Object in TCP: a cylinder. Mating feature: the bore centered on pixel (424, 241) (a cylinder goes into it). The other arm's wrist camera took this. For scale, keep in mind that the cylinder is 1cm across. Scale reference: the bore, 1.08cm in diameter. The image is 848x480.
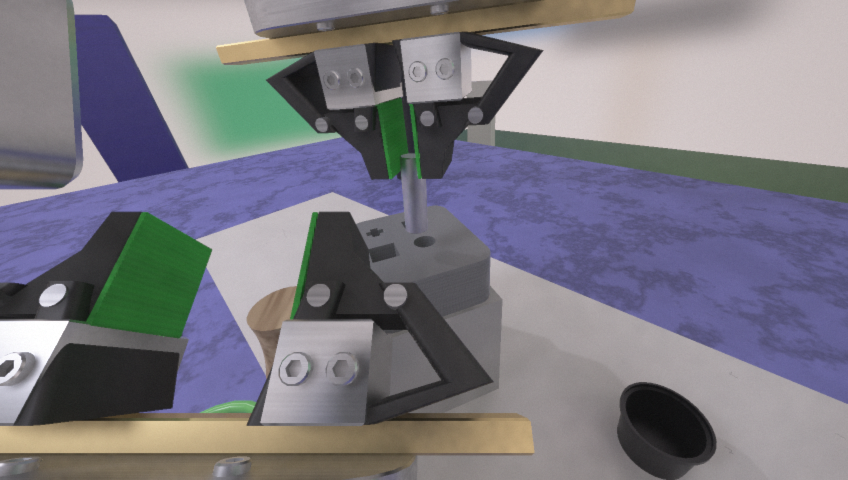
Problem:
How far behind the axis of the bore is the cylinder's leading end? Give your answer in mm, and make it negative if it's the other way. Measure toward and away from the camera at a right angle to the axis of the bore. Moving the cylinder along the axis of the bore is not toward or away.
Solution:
-8.2

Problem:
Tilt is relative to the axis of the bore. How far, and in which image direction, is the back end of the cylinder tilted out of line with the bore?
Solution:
3° to the right

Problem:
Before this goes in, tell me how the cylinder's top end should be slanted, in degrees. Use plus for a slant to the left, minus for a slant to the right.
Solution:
+3°

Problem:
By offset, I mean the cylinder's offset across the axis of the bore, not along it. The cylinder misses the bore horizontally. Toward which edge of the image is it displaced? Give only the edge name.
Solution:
left

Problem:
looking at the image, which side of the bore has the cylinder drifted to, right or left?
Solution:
left

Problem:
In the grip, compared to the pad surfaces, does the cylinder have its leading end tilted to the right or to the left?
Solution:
left

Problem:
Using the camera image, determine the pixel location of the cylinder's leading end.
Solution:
x=416, y=229

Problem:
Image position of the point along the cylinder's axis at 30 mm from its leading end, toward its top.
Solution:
x=412, y=161

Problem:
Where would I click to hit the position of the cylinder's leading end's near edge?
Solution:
x=417, y=233

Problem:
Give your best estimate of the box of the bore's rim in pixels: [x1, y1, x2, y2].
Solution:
[413, 235, 435, 247]

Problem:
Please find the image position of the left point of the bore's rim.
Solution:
x=413, y=242

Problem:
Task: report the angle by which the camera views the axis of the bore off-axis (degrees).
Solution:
60°

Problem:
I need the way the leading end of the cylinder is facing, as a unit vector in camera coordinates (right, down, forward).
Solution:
[0.03, 0.89, 0.45]

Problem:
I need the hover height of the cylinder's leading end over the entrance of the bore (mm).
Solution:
11.5 mm

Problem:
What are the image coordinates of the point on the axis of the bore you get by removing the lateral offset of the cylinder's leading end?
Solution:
x=422, y=220

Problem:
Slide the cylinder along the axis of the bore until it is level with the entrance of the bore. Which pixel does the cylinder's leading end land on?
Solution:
x=419, y=251
